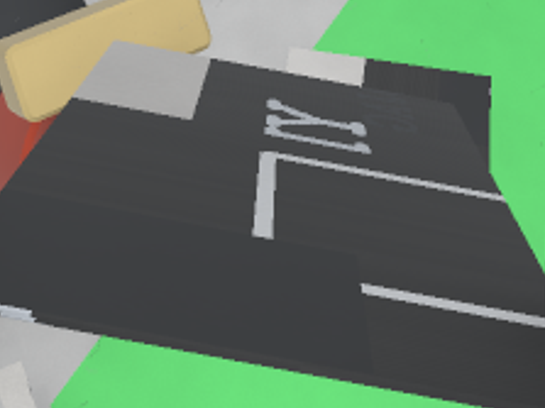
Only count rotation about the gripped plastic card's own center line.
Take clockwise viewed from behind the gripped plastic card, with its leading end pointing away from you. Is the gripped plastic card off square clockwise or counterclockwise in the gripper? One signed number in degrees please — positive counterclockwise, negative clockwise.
-8
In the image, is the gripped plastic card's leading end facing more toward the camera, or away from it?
Away
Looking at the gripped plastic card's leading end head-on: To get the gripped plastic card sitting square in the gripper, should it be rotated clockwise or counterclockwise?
Clockwise
